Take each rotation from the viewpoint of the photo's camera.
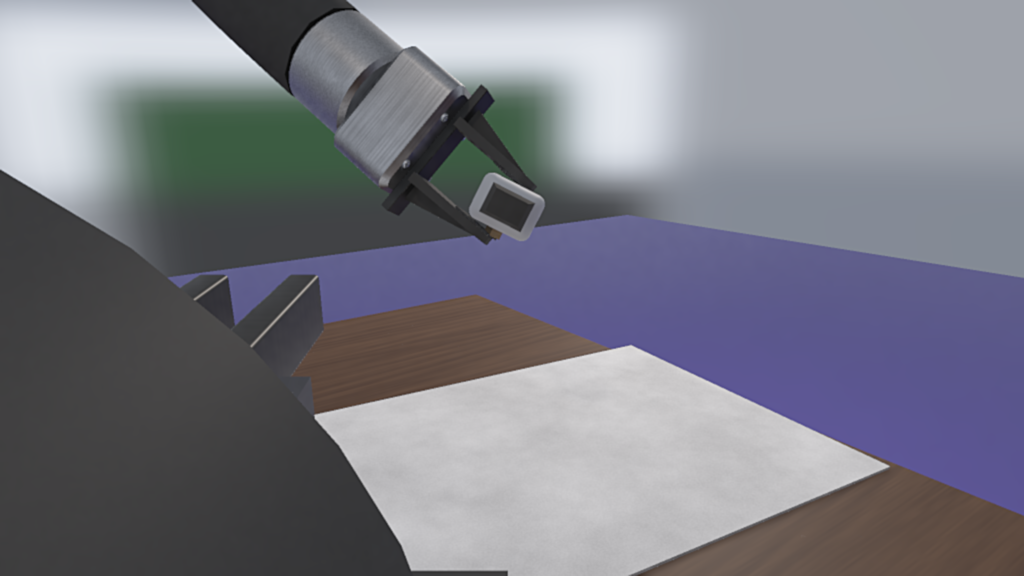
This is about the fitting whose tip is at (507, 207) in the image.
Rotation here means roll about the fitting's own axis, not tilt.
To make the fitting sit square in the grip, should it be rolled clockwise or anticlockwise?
Clockwise
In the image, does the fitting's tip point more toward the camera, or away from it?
Toward
